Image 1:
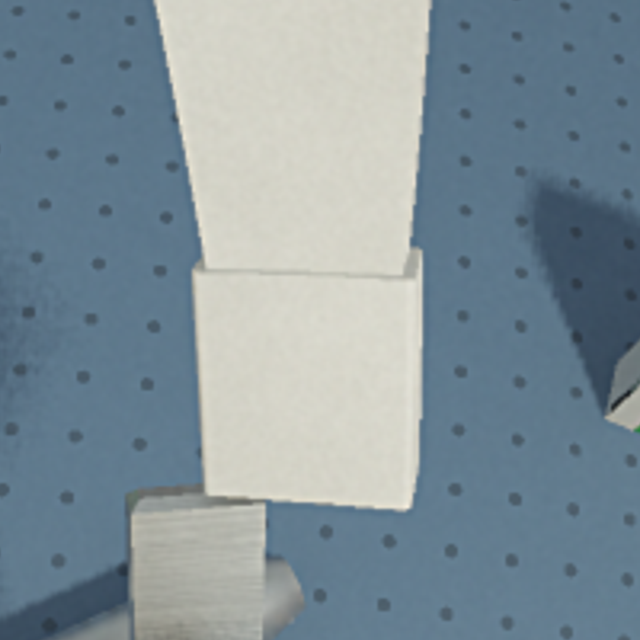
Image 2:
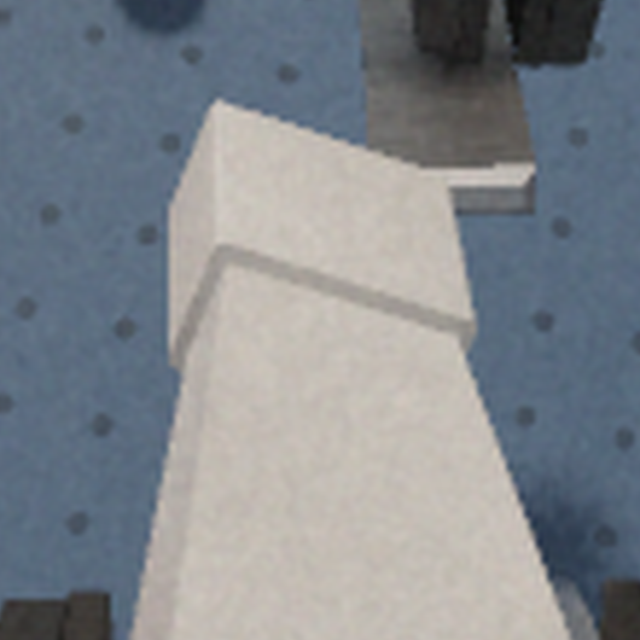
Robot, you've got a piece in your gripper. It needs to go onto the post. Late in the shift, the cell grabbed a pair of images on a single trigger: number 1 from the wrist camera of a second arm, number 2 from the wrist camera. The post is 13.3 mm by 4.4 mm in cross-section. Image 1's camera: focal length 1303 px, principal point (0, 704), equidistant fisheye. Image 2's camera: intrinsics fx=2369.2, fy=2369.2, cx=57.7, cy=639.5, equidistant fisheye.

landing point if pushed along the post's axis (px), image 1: (313, 484)
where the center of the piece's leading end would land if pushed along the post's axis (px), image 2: (308, 191)
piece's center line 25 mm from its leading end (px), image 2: (323, 364)
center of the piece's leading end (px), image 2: (308, 195)
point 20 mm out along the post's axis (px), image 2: (471, 325)
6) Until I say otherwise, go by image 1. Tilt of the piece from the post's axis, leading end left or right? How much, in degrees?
right, 2.3 degrees
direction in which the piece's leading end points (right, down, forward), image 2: [0.04, -0.64, 0.77]
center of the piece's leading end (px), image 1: (313, 479)
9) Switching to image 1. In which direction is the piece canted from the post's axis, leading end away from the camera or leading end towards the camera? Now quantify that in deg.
towards, 0.9 degrees
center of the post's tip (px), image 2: (455, 198)
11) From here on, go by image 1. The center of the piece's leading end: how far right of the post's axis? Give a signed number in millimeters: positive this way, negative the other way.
11.7
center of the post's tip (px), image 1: (194, 489)
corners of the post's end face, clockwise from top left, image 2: (385, 188), (524, 185), (524, 209), (386, 212)
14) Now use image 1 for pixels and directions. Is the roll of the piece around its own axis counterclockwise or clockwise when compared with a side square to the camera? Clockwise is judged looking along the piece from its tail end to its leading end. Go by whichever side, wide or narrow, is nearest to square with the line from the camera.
clockwise
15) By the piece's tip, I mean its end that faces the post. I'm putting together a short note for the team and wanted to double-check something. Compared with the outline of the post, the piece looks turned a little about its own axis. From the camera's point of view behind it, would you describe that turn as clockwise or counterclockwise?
Clockwise
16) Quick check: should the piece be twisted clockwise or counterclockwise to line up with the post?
counterclockwise
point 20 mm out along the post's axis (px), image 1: (192, 294)
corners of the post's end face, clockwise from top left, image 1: (137, 488), (247, 479), (252, 489), (140, 498)
